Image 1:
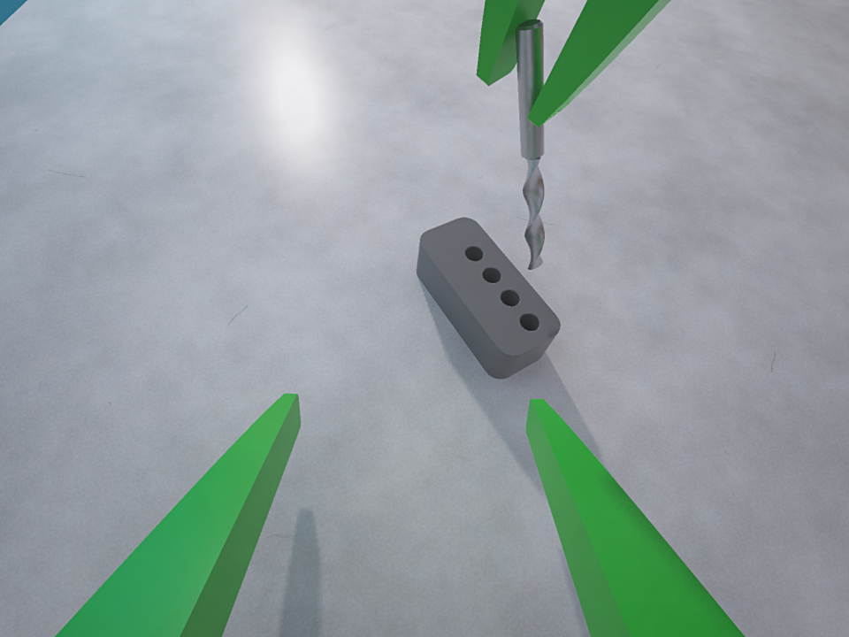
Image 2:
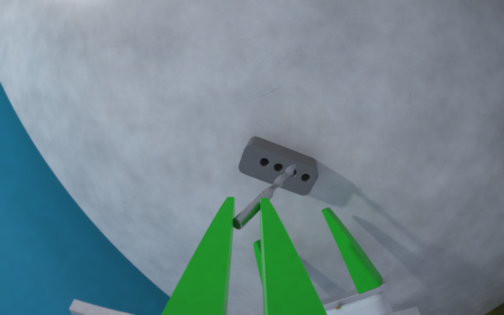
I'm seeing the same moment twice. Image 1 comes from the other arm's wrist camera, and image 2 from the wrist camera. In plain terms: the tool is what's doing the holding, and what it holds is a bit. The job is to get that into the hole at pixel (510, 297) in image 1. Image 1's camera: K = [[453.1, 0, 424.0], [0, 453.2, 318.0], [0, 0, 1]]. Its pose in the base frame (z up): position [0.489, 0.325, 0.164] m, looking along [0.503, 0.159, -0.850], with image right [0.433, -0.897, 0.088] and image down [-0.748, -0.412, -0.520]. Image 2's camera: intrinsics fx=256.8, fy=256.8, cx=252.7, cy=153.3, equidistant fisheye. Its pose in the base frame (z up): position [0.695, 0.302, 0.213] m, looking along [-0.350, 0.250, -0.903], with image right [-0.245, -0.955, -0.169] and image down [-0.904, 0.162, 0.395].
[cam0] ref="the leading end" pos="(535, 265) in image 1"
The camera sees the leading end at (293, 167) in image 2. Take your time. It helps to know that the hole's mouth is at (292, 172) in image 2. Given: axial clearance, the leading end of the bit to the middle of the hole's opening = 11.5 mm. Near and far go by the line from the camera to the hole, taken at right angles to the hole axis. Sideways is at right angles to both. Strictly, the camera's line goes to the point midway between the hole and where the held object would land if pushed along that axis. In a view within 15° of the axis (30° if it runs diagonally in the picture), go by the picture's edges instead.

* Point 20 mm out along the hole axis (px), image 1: (524, 266)
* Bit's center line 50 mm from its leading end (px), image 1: (532, 136)
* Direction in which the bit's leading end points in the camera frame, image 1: [0.19, 0.69, 0.69]
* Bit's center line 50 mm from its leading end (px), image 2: (262, 198)
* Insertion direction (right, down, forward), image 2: [0.17, -0.40, 0.90]
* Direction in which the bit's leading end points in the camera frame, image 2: [0.51, -0.35, 0.79]
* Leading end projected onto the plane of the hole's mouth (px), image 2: (293, 161)
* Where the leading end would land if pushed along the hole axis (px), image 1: (526, 283)
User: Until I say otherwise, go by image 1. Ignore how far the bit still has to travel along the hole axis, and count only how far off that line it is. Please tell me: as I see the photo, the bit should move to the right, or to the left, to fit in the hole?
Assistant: To the left
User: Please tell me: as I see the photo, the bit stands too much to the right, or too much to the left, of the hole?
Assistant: Too much to the right
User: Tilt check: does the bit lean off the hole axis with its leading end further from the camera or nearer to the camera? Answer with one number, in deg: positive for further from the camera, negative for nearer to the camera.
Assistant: -5
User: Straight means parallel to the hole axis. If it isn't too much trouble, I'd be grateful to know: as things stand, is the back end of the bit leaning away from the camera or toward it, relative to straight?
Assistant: Away
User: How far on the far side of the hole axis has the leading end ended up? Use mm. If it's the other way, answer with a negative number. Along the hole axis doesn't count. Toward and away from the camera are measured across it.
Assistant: 10.0
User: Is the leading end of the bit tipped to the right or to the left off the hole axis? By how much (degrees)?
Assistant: Right, 20 degrees
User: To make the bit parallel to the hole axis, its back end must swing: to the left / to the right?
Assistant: Right
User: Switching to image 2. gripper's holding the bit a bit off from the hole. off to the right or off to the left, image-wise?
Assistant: to the right
